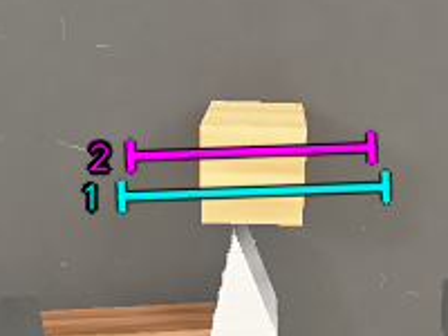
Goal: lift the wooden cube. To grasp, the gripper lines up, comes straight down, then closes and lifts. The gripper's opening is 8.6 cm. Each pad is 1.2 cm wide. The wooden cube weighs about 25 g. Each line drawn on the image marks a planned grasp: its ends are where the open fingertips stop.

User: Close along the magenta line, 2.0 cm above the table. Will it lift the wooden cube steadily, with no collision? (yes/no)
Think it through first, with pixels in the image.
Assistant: Open fingertips: (130, 156) and (371, 147)
Way in: clear.
The fingers overlap it by 1.4 cm from their tips.
Width at the pads: 3.4 cm
Once gripped, the pads press on it head-on.
Weight: about 25 g
Center of mass: (254, 159), 0.4 cm horizontally from the middle of where it's gripped
The pads can hold that.
Answer: yes
